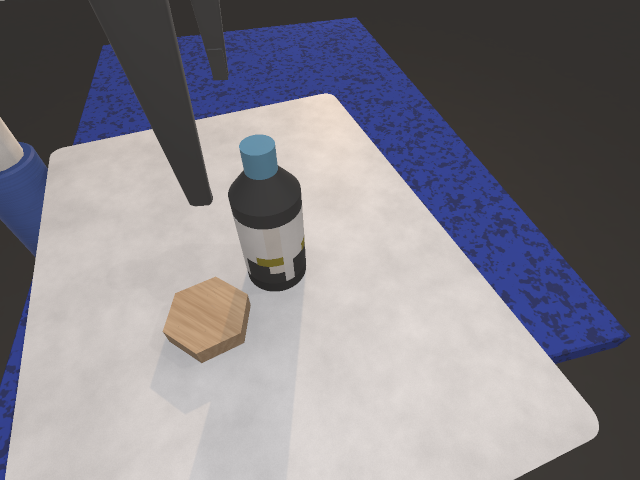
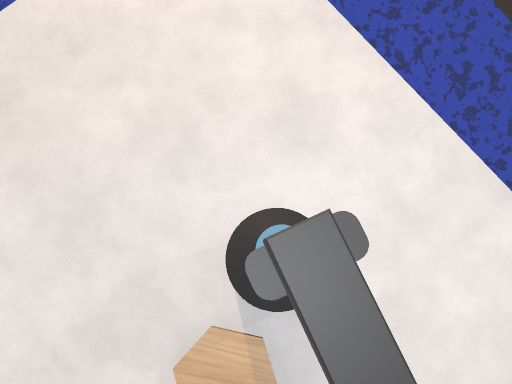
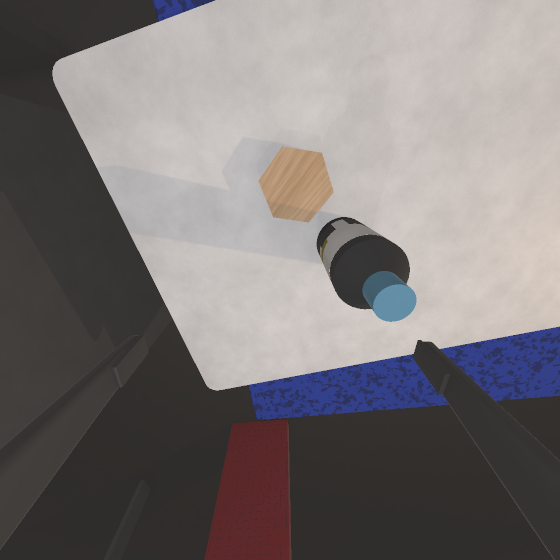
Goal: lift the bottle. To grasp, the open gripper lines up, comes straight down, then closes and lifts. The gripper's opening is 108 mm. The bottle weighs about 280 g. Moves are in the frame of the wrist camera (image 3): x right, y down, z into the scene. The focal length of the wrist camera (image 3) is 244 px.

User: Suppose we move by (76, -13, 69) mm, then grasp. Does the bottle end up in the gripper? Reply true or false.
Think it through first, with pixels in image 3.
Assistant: Open fingertips: (312, 298) and (470, 301)
Their height above the table: 151 mm
Way in: clear.
The fingers overlap it by 7 mm from their tips.
Width at the pads: 27 mm
Once gripped, the pads press on it head-on.
Weight: about 280 g
Center of mass: (356, 259), 1 mm horizontally from the middle of where it's gripped
The pads can hold that.
Answer: true

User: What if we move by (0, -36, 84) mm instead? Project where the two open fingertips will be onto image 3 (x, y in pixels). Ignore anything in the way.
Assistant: (208, 265) and (352, 268)

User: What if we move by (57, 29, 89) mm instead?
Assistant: (283, 351) and (424, 354)

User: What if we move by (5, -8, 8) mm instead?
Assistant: (168, 319) and (417, 324)

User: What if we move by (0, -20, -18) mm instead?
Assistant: (117, 296) and (445, 302)

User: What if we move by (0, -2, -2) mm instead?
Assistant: (143, 340) and (417, 345)

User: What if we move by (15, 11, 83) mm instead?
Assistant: (227, 329) and (372, 332)
